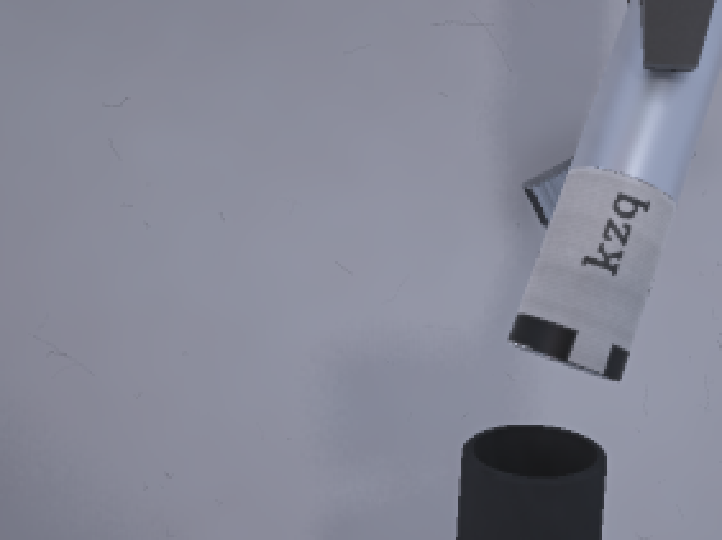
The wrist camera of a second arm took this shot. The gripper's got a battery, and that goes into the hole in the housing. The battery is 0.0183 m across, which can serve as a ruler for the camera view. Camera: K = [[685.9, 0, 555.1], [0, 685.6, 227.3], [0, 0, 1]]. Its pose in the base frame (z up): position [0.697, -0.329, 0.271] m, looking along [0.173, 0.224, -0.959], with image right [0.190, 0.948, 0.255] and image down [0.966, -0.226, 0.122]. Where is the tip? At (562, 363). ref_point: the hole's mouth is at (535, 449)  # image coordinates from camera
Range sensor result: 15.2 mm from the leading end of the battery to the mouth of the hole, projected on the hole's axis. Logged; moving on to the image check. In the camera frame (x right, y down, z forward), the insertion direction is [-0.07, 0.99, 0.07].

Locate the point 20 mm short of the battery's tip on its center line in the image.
(604, 241)
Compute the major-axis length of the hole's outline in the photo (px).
125 px
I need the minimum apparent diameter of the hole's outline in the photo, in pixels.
50 px
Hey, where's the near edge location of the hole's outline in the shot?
(532, 477)
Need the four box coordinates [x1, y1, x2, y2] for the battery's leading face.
[506, 343, 619, 383]
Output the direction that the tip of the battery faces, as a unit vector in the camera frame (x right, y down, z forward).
[-0.33, 0.92, -0.20]
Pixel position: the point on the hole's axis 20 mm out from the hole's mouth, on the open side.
(543, 326)
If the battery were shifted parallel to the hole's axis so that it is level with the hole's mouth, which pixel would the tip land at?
(555, 459)
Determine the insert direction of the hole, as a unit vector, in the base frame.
[0.96, -0.28, 0.03]
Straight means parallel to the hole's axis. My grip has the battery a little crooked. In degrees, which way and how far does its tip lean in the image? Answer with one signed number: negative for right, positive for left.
15°
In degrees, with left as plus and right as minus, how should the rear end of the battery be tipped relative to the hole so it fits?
+15°
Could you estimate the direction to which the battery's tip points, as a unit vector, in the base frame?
[0.79, -0.57, 0.22]
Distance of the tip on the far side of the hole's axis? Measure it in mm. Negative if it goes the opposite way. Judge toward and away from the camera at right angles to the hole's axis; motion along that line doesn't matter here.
-3.3
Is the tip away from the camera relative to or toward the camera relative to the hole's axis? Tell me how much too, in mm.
Toward, 3.3 mm
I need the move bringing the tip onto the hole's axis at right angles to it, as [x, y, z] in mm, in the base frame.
[-0.5, -2.3, -4.1]
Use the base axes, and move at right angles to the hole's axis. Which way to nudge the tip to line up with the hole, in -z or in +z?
-z
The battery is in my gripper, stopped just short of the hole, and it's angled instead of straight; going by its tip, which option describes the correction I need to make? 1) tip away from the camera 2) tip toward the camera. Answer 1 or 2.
1
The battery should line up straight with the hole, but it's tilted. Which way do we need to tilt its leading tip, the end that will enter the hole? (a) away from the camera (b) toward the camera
a
